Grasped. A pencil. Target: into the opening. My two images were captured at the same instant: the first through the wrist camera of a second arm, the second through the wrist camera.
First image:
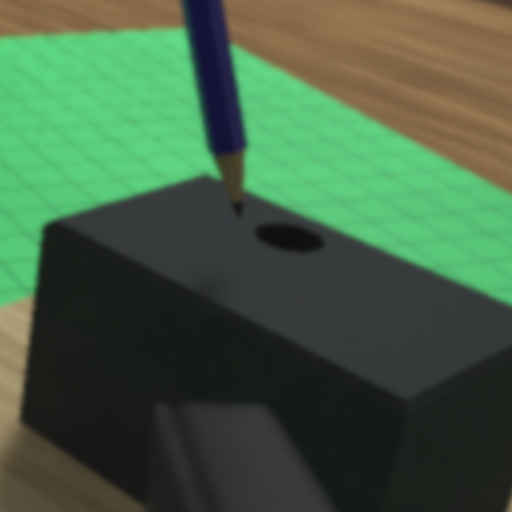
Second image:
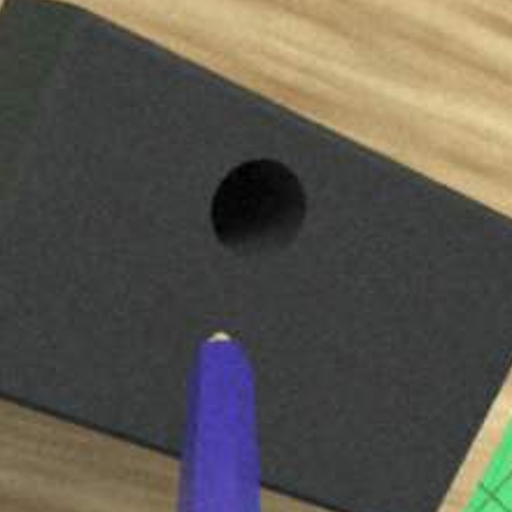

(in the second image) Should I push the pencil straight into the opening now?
Not yet. Tilt the pencil's rear end 19 deg to the right, pivoting on its leading end. Move the pencil 8 mm to the right and 13 mm toward the top of the picture. Then slide it straight in.
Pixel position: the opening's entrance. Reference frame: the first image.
(289, 237)
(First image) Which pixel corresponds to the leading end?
(239, 216)
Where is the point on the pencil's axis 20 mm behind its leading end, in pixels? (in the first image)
(220, 108)
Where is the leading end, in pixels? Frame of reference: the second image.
(220, 333)
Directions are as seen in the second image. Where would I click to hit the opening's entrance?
(259, 209)
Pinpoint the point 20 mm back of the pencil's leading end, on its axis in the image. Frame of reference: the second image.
(219, 388)
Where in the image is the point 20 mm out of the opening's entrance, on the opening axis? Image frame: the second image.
(323, 246)
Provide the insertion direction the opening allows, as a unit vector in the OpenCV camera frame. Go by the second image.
[-0.31, -0.34, 0.89]
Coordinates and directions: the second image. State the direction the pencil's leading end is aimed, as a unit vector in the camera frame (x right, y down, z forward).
[0.03, -0.35, 0.94]
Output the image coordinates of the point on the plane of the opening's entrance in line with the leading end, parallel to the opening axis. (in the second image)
(201, 317)
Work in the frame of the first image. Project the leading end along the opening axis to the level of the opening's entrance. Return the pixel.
(232, 254)
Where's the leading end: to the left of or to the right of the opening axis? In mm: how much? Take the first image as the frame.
9 mm left
